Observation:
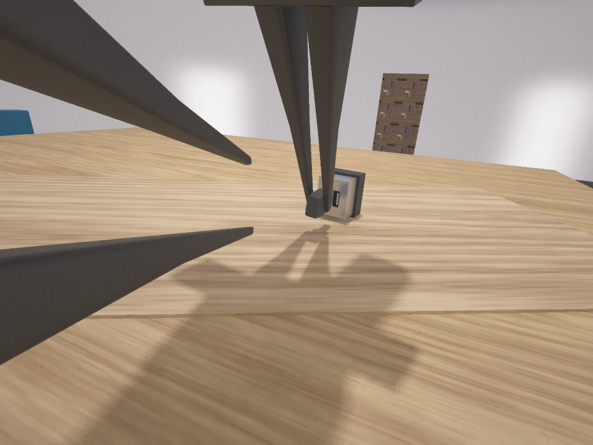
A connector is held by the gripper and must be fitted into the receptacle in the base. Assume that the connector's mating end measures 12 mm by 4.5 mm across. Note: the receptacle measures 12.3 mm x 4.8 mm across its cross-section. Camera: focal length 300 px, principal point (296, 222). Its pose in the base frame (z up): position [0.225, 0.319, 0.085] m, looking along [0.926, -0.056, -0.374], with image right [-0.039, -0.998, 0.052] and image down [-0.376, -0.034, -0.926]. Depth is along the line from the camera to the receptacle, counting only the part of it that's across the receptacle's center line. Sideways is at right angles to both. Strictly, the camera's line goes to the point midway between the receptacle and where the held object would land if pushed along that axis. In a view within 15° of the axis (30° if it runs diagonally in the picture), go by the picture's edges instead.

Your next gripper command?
Swing the connector's back end 3° toward the top of the picture and 3° away from the viewer, pivoting on its leading end. Turn it 5° anticlockwise, as seen from its back end. Move the connector 0.0042 m toward the bottom of the picture and 0.0029 m away from the viewer. Then push it straight in.
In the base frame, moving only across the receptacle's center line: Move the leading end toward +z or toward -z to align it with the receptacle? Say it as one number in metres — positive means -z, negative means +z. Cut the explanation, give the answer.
0.0051
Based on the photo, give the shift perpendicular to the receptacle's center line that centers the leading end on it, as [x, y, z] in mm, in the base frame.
[-0.1, -0.1, -5.1]
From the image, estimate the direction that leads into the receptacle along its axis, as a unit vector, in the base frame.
[0.82, -0.57, 0.00]
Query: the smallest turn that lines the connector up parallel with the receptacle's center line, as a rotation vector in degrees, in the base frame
[1, 1, -4]
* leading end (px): (330, 195)
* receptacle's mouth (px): (335, 198)
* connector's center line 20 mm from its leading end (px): (319, 202)
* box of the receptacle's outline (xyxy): [332, 190, 339, 207]
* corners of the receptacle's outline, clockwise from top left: (333, 190), (339, 191), (337, 207), (332, 205)
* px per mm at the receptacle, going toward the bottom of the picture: 1.3
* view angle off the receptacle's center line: 29°
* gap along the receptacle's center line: 0.0103 m
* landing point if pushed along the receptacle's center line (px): (336, 192)
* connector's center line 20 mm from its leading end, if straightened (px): (317, 201)
